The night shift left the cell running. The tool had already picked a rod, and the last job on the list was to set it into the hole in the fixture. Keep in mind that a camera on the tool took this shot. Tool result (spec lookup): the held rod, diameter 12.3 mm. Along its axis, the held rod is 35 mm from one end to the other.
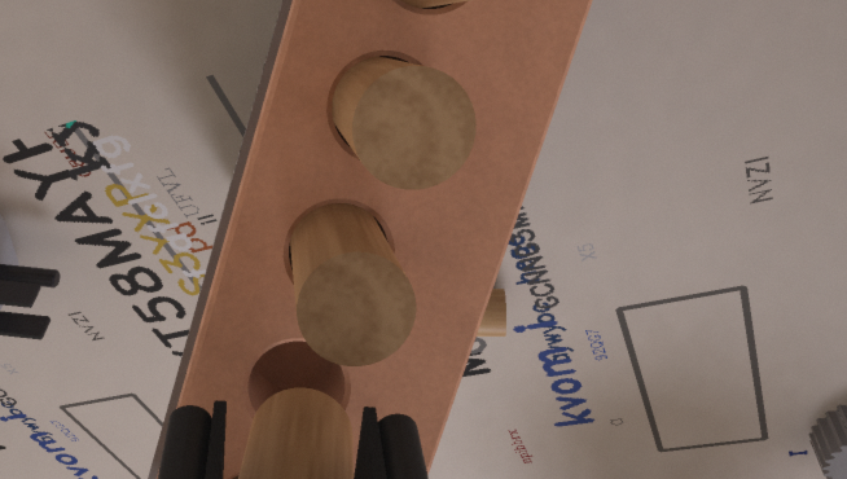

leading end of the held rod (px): (301, 435)
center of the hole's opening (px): (296, 389)
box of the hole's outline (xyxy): [248, 343, 345, 434]
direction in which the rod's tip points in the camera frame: [0.04, -0.17, 0.98]
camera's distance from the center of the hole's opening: 10.7 cm
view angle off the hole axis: 26 degrees
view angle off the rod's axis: 29 degrees
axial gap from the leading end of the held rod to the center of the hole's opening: 10 mm
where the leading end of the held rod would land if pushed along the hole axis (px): (298, 397)
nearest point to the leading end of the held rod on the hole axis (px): (299, 427)

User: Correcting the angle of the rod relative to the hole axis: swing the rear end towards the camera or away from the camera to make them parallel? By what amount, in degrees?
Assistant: 1 degree away

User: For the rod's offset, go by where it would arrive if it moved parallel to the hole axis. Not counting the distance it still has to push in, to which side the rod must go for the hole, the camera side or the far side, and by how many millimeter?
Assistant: To the camera side, 1 mm.

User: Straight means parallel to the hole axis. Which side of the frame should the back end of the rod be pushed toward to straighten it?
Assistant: Right
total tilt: 6 degrees
